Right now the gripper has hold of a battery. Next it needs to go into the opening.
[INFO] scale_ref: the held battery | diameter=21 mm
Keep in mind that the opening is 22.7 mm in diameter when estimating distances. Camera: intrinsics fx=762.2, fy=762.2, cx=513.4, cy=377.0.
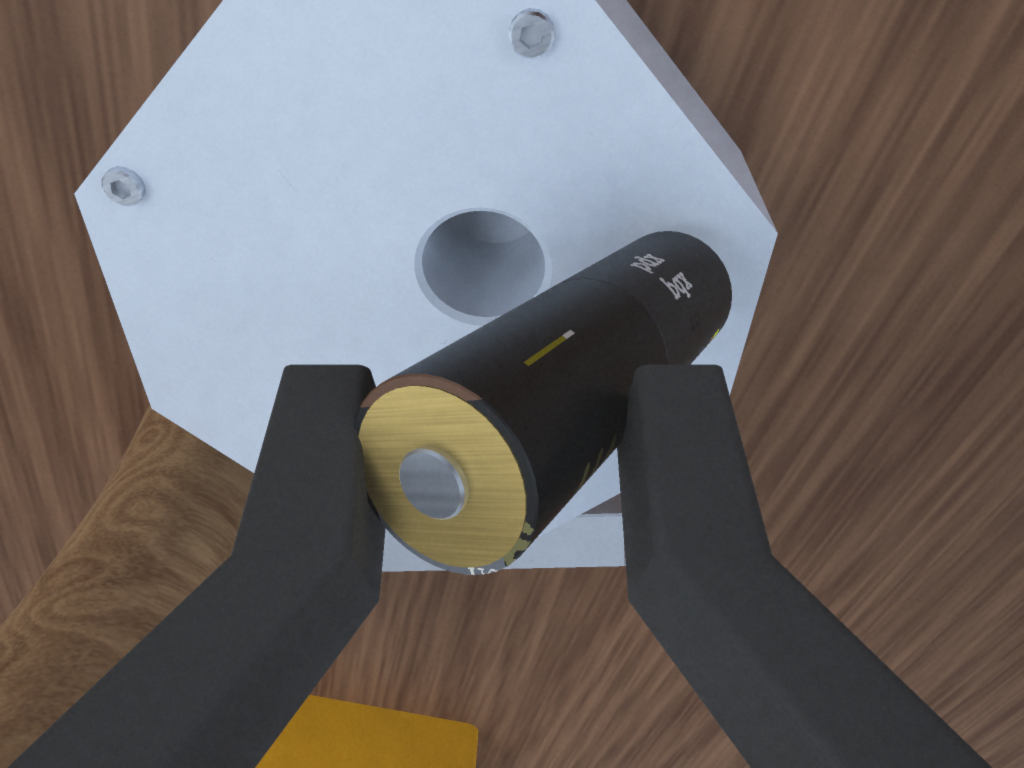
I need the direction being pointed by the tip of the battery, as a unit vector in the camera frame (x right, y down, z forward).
[0.48, -0.34, 0.81]
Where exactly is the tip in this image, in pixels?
x=669, y=292
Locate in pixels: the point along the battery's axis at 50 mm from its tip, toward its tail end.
x=534, y=401
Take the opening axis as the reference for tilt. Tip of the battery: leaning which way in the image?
Right
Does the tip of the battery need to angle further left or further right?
Further left
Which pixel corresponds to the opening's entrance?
x=483, y=270
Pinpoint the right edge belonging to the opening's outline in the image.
x=545, y=267
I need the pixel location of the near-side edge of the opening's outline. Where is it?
x=476, y=214
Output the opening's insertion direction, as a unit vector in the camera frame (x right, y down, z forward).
[0.04, -0.64, 0.77]
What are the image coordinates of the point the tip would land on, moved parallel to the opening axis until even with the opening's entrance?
x=663, y=260
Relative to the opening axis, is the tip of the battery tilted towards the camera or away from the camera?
Away
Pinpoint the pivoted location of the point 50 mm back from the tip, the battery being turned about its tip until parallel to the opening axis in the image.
x=718, y=528
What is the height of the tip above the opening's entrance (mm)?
10.2 mm
